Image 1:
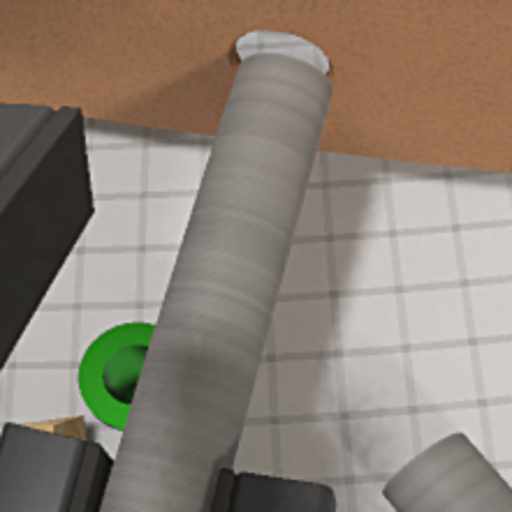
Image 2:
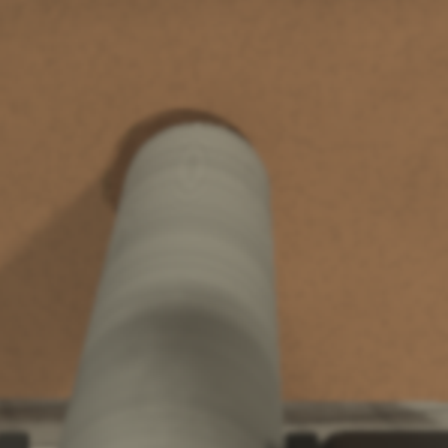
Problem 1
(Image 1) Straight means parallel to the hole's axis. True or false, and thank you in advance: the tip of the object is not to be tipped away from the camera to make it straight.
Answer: False
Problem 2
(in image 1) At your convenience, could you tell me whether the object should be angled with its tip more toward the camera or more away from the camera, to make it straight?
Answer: Away
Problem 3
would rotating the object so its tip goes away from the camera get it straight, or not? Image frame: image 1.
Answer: yes
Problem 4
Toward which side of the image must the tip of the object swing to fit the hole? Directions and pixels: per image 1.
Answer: Left
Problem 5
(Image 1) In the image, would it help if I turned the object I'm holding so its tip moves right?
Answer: No
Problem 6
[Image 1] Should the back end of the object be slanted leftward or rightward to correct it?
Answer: It should be slanted rightward.
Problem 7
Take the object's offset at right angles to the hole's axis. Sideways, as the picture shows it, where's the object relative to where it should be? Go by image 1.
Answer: Too far right
